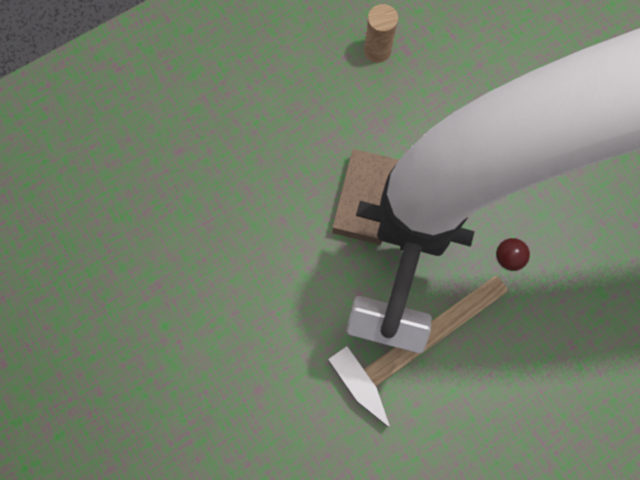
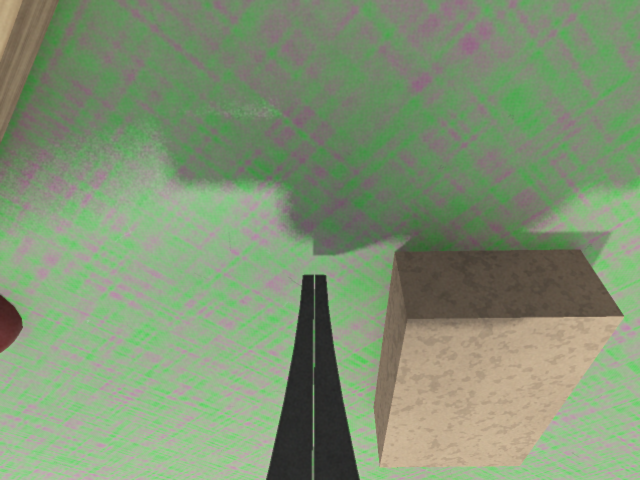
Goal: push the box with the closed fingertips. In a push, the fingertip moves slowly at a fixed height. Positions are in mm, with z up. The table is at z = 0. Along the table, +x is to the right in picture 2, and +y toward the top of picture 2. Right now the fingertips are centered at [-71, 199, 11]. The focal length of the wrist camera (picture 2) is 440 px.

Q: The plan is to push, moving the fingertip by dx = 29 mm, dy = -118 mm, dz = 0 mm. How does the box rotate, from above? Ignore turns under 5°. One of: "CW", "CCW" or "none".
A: none
